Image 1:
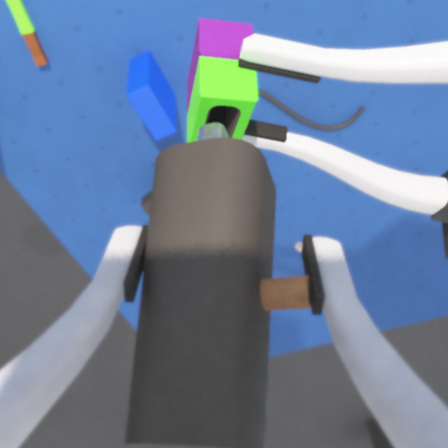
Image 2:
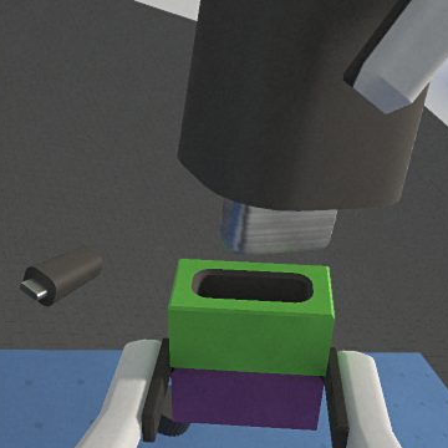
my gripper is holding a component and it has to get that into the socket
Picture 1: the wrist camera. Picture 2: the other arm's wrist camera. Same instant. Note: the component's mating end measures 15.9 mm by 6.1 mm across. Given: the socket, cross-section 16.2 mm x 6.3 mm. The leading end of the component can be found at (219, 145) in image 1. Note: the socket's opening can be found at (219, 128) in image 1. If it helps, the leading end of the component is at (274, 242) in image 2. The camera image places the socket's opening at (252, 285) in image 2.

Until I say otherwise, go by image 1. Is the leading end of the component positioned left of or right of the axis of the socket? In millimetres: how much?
0 mm
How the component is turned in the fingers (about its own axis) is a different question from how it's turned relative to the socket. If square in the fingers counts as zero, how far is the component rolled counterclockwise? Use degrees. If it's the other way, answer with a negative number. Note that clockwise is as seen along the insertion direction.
18
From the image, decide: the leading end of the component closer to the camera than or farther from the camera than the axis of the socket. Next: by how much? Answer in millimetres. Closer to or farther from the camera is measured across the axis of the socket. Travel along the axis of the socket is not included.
3 mm closer
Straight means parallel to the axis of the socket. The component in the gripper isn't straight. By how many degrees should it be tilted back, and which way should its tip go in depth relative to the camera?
8°, tip toward the camera
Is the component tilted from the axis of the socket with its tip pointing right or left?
Right
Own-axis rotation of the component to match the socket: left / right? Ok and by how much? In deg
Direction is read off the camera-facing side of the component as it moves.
28° right
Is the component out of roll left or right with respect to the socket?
Left
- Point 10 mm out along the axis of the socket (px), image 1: (220, 164)
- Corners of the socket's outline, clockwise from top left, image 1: (212, 106), (239, 108), (225, 147), (201, 145)
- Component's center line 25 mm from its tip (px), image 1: (212, 241)
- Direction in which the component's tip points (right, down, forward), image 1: [0.07, -0.85, 0.52]
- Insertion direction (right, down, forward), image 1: [-0.01, -0.92, 0.40]
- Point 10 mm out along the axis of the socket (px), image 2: (255, 223)
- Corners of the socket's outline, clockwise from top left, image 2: (198, 270), (307, 275), (309, 300), (194, 294)
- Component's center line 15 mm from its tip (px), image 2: (296, 133)
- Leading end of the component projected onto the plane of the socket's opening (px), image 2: (271, 283)
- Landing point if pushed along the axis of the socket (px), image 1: (219, 121)
